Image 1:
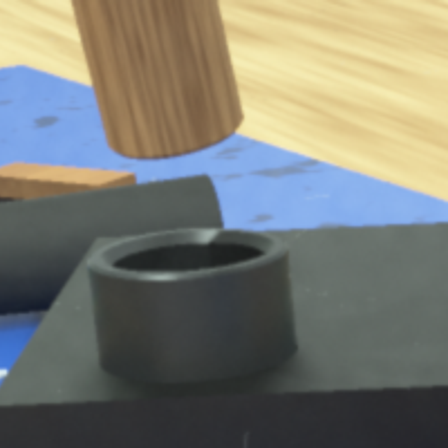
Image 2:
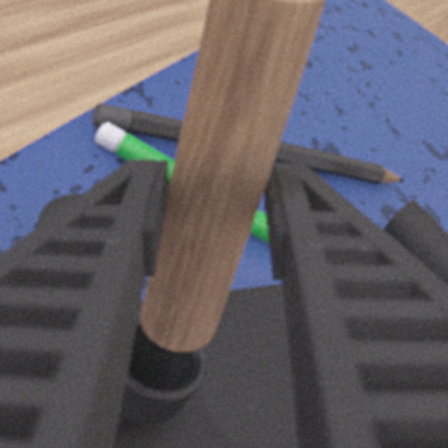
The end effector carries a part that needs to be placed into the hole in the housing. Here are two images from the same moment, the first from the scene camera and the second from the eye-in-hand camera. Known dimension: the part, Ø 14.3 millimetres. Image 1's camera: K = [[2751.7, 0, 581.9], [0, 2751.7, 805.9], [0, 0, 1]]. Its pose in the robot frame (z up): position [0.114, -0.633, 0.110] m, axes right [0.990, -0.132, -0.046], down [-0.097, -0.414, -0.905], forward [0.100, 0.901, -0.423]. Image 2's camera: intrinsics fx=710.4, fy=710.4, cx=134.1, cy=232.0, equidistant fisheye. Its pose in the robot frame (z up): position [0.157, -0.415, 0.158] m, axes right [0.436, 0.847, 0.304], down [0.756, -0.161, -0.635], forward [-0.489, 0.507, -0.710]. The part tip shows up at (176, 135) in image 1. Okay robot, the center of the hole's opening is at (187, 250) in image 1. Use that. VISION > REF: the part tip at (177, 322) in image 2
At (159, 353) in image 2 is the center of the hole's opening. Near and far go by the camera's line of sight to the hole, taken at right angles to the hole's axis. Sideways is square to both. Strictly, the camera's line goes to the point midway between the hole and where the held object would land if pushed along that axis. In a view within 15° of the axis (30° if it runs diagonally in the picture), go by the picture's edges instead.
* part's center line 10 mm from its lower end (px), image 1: (154, 41)
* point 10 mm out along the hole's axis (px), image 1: (177, 155)
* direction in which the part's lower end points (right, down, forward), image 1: [0.15, 0.82, 0.55]
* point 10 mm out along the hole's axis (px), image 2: (176, 326)
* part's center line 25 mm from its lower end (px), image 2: (204, 230)
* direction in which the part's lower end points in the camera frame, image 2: [-0.13, 0.69, 0.71]
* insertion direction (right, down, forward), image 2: [-0.30, 0.63, 0.71]
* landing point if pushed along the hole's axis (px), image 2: (156, 354)
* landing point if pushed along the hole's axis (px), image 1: (189, 252)

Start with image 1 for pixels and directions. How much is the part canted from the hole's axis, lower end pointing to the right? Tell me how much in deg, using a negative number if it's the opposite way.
7

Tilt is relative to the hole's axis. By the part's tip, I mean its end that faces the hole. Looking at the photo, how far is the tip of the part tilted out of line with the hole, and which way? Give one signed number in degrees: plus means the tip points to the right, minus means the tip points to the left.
7°

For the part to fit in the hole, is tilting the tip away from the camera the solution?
No

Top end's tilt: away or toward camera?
toward
